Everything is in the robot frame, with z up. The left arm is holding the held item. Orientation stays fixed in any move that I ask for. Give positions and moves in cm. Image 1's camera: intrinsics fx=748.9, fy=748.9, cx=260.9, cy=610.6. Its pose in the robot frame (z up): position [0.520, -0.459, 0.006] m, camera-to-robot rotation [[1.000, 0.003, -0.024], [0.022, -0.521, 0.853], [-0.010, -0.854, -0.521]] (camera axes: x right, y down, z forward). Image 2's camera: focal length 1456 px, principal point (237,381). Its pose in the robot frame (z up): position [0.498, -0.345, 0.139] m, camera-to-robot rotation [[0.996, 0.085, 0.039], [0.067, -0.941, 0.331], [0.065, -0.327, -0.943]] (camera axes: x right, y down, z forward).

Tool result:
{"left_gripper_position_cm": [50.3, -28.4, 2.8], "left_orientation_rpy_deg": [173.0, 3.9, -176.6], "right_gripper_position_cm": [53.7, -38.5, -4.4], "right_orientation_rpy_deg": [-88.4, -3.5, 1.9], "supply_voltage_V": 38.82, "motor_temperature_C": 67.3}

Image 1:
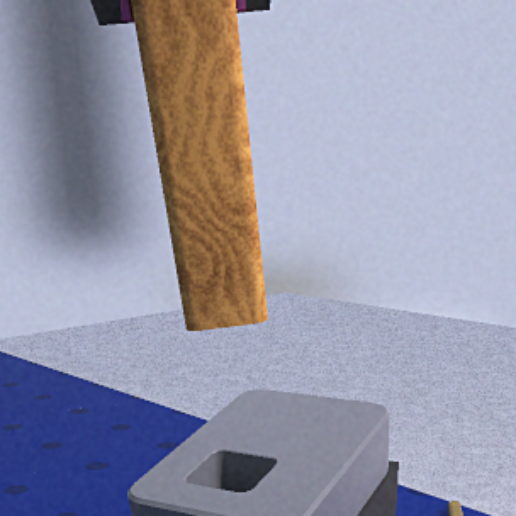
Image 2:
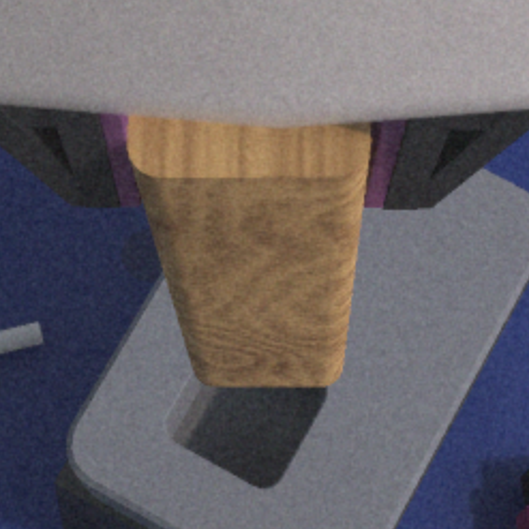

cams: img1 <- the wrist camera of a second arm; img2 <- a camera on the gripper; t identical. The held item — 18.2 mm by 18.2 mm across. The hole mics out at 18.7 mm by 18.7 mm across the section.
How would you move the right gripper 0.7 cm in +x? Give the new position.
[54.4, -38.5, -4.4]

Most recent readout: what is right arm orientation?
[-88.4, -3.5, 1.9]
